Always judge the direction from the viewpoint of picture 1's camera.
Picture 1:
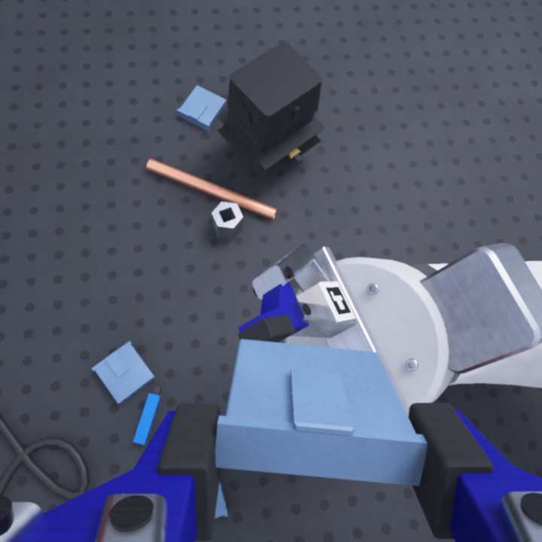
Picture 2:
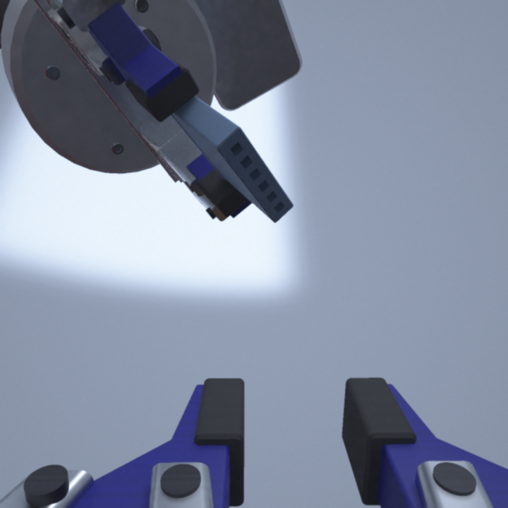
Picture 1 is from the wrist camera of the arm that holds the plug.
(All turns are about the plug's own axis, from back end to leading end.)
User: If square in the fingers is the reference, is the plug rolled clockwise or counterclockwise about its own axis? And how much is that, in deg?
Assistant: 5.3° clockwise
